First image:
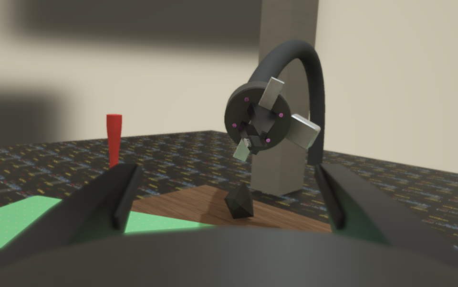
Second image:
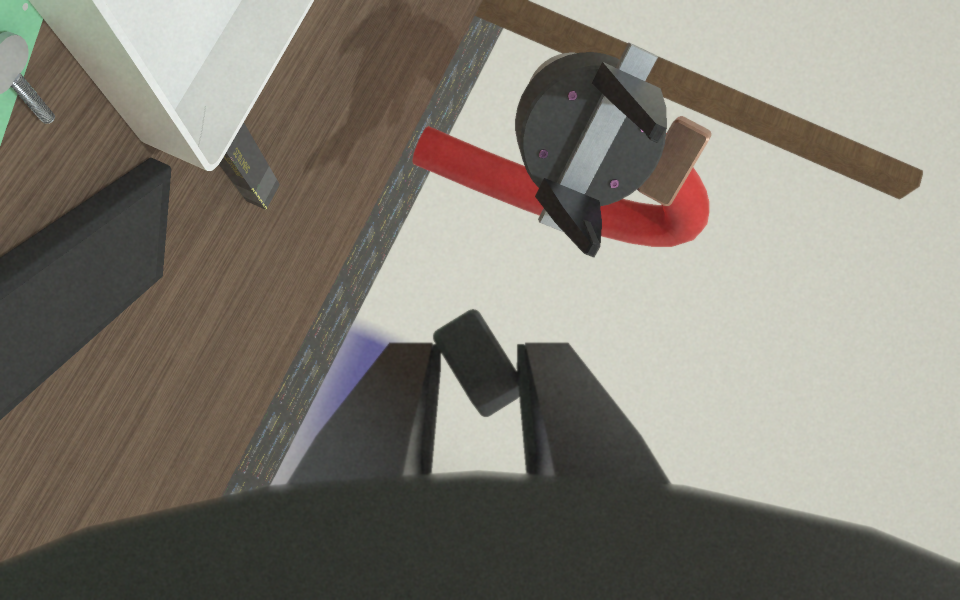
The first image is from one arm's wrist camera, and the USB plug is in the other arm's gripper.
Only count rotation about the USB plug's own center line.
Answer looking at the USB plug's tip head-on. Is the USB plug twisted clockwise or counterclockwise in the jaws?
clockwise
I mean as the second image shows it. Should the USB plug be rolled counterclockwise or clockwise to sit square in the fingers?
clockwise
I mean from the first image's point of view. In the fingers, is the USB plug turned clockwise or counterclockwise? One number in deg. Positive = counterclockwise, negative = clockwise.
-32
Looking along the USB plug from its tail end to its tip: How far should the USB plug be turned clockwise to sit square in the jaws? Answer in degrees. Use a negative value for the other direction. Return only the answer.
+32
